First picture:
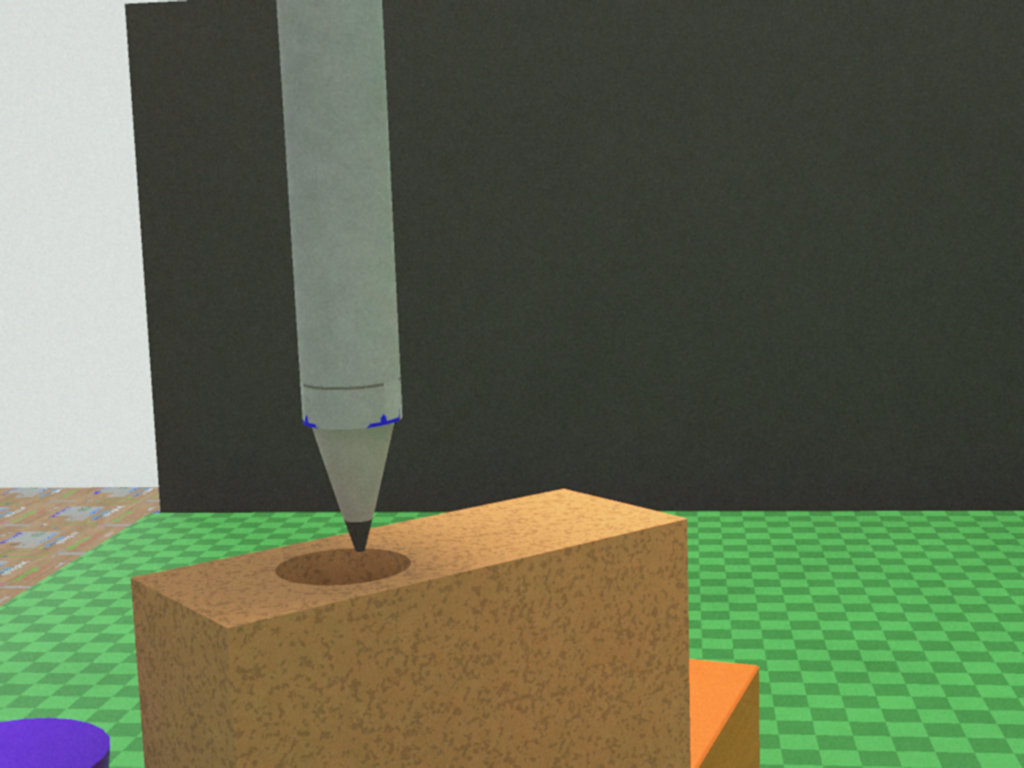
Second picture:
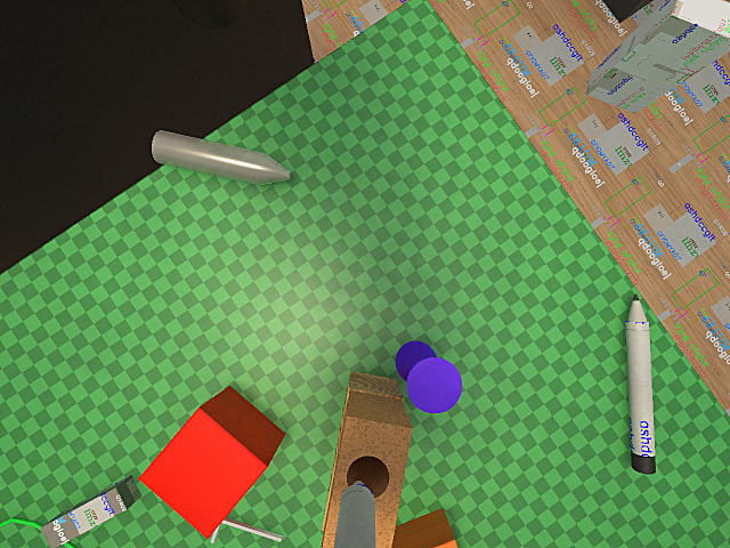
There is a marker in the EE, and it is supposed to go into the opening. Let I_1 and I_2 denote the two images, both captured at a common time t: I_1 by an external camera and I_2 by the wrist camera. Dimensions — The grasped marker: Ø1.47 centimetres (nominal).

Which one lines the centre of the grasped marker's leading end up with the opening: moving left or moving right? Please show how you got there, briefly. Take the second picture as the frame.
Leading end at (359, 480), opening at (367, 477)
Gap along the axis ≈ 3.1 mm
Pushed straight in, it lands at (359, 477)
Its miss has a component of 8.8 px left
Scale that way ≈ 2.05 px/mm
Offset = 8.8 / 2.05 = 4.3 mm
Answer: right
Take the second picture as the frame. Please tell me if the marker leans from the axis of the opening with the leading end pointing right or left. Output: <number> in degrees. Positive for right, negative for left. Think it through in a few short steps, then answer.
Leading end at (359, 480)
30 mm back along its center line: (356, 514)
If it were straight, that would be at (358, 516)
The difference has a component of 1.7 px left
At about 2.48 px/mm, that's 1.7 / 2.48 = 0.7 mm
Its back end leans asin(0.7 / 30) = 1° that way, so its leading end points right
Answer: 1
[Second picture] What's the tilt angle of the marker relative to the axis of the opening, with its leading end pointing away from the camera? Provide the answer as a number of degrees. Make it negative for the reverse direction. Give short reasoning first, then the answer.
If it were straight, the marker would be seen about 25° from end-on
It's seen about 24° from end-on
Its back end leans 25 - 24 = 1° closer to the camera, so its leading end points farther from the camera
Answer: 1
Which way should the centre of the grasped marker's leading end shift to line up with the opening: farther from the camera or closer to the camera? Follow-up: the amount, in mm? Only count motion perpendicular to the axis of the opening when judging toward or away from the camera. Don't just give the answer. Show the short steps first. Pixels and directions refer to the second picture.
The second picture: leading end at (359, 480), opening at (367, 477)
The first picture: leading end at (360, 550), opening at (343, 565)
Let g be the gap along the axis, d the offset away from the second picture's camera, and s the offset to the right in the second picture
s ≈ -4.3 mm
In the second picture it looks 1.0 mm out along the axis: 0.42 g + 0.91 d + 0.02 s = 1.0
In the first picture it looks 2.1 mm out along the axis: 0.96 g + 0.17 d + 0.2 s = 2.1
Solving: g = 3.1 mm, d = -0.3 mm
Answer: farther, 0.3 mm
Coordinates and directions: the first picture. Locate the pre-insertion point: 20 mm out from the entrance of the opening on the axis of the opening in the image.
(336, 438)
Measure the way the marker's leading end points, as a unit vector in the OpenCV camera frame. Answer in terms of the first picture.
[0.03, 0.98, 0.18]
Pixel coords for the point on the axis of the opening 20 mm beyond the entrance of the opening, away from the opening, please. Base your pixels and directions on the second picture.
(368, 499)
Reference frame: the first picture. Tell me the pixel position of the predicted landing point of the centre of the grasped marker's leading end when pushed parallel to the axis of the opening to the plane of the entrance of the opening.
(361, 570)
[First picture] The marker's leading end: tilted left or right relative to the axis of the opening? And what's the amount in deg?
0°
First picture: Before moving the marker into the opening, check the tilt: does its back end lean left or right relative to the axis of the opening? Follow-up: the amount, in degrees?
0°
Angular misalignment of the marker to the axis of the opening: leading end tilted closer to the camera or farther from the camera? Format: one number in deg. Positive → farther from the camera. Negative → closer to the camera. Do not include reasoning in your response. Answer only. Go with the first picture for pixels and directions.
2
